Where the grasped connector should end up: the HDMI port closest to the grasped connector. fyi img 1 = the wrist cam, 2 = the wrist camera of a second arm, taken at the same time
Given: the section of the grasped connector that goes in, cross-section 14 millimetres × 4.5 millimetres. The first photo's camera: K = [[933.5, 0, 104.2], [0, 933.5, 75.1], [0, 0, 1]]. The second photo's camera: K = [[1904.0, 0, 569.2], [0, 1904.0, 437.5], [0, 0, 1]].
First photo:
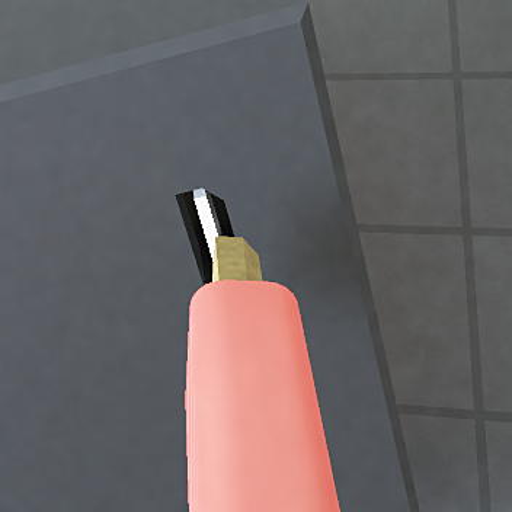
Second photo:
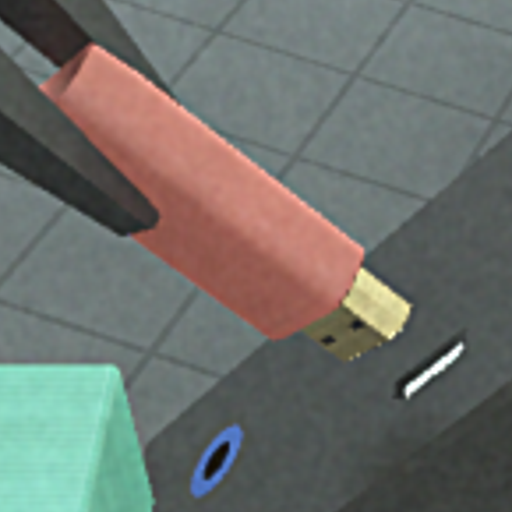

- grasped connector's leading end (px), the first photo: (233, 291)
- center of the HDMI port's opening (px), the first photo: (212, 241)
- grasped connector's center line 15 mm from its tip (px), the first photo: (244, 397)
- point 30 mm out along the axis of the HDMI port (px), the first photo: (248, 453)
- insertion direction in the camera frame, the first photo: [0.01, -0.43, 0.90]
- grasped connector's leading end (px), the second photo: (373, 338)
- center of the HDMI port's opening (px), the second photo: (428, 367)
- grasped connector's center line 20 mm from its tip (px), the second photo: (250, 245)
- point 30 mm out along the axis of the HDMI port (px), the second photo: (242, 239)
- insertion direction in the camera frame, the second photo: [0.72, 0.50, 0.48]
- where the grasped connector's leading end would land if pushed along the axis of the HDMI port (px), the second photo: (426, 374)
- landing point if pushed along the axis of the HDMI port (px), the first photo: (223, 241)
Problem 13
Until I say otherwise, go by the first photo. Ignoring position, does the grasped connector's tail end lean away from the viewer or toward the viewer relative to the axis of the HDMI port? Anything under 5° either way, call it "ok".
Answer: ok
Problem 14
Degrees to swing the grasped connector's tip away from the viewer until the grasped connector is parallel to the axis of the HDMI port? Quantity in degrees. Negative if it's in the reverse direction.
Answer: -1
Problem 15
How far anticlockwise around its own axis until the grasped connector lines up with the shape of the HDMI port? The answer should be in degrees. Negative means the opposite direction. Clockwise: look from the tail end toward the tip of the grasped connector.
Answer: +17
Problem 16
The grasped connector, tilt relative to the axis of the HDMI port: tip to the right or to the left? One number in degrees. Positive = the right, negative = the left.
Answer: +3
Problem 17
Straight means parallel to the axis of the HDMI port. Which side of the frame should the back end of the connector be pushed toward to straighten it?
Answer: Right
